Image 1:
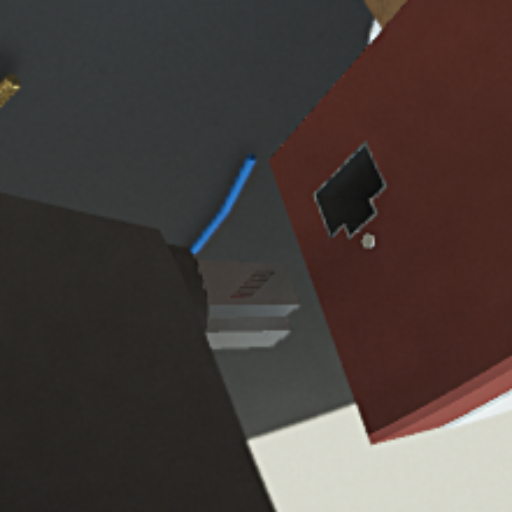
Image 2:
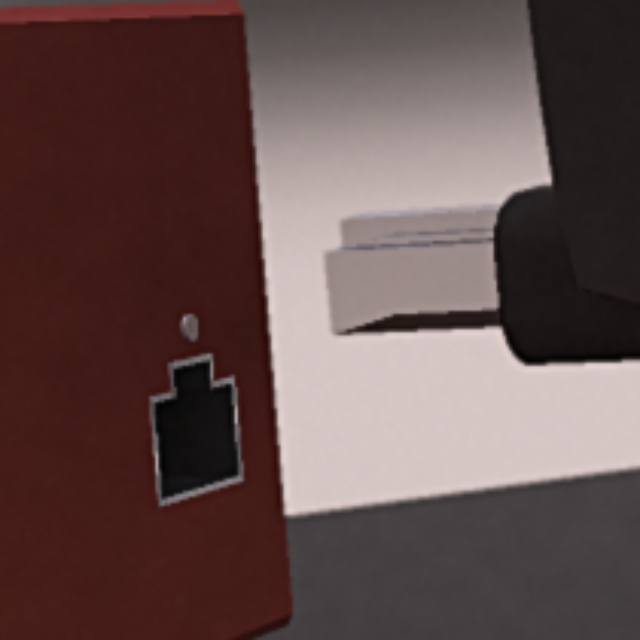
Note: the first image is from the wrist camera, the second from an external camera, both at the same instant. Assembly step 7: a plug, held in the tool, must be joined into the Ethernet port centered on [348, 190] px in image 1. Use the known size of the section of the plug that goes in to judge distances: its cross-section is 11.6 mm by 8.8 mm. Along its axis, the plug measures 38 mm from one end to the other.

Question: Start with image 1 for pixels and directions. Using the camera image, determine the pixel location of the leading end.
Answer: (271, 304)

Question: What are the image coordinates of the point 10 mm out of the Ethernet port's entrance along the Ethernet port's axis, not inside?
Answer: (294, 183)

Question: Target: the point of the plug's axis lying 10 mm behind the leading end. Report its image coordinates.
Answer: (213, 304)

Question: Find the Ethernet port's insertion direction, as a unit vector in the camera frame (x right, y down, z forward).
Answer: [0.81, 0.15, 0.57]

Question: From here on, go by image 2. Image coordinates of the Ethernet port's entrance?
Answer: (197, 440)

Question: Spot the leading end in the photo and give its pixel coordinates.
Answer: (358, 283)

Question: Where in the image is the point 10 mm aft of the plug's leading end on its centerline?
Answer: (471, 277)

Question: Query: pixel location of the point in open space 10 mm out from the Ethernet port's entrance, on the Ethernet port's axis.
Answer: (313, 436)

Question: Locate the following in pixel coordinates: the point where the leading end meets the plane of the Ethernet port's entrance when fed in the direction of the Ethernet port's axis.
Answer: (280, 287)

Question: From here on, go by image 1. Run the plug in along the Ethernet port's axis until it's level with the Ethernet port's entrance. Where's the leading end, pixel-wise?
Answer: (308, 304)

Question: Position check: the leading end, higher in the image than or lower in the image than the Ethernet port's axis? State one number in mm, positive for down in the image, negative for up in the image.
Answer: 17.1

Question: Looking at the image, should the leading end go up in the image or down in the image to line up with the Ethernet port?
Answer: Up

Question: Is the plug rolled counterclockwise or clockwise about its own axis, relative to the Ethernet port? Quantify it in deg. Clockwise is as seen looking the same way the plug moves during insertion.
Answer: 2° counterclockwise

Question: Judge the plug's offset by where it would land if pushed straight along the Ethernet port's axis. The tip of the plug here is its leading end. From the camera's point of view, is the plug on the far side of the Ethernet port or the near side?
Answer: The far side

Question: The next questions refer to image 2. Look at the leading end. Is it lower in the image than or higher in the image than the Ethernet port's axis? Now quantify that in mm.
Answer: 11.7 mm higher

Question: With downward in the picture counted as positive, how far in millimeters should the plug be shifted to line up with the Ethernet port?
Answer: +11.7 mm
